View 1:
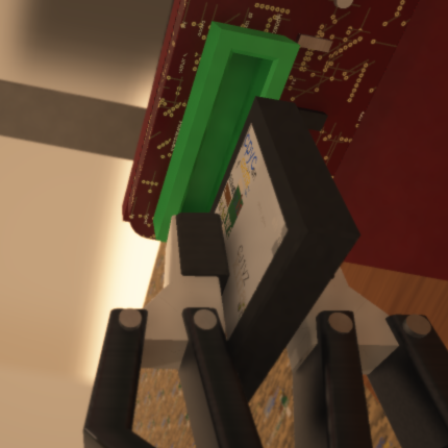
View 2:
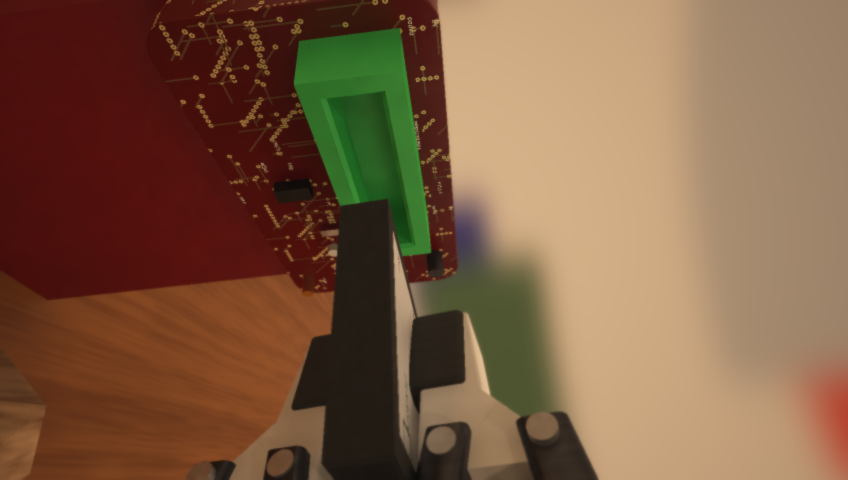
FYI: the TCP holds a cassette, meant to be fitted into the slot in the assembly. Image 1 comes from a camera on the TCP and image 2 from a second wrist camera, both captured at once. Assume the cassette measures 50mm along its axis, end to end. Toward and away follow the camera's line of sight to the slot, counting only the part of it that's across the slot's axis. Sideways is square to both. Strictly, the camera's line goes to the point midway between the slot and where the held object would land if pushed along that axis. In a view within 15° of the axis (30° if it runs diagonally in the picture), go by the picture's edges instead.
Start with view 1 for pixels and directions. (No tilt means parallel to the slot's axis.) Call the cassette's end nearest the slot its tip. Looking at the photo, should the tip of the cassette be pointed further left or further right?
It should be pointed further left.

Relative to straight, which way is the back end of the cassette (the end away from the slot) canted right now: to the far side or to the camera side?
Far side

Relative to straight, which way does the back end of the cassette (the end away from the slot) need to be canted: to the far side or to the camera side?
Camera side

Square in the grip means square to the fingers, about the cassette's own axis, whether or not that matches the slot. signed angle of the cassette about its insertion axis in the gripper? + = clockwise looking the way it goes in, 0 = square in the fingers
+9°

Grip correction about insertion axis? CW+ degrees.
-9°

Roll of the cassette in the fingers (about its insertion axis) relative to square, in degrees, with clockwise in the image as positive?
9°

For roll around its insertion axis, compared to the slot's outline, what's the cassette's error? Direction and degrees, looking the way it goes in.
Counterclockwise 2°

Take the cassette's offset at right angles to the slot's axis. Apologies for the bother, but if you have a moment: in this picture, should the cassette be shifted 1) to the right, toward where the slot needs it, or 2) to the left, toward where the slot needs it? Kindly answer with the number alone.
1

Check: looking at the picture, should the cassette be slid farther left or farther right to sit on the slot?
Farther right

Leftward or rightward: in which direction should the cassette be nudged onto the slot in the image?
Rightward

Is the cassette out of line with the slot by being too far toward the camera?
Yes

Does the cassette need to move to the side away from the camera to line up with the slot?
Yes
